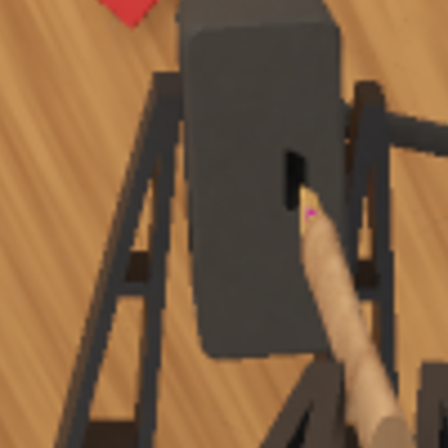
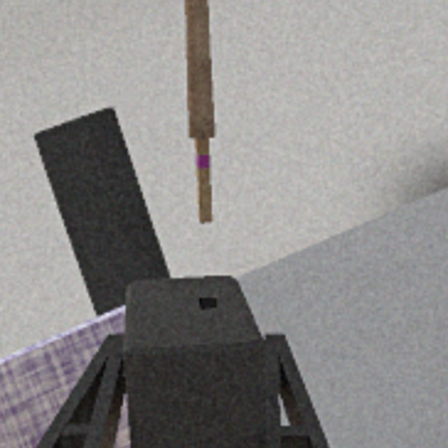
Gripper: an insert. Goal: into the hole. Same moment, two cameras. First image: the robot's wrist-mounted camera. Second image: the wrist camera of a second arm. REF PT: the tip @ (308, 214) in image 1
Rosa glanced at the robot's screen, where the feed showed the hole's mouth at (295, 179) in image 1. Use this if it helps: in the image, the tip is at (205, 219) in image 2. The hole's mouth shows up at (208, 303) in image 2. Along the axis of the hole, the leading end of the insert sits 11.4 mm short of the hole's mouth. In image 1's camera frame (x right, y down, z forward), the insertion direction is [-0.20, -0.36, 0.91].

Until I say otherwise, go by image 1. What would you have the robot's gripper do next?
It's lined up and straight, so guide it straight in.
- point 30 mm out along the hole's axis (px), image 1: (330, 279)
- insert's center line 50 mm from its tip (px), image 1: (381, 429)
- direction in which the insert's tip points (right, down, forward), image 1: [-0.20, -0.37, 0.91]
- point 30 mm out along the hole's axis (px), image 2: (199, 78)
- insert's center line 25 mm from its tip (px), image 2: (197, 30)
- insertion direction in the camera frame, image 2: [0.03, 0.97, 0.25]
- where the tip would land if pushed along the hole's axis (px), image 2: (209, 303)
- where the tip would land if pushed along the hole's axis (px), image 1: (296, 180)
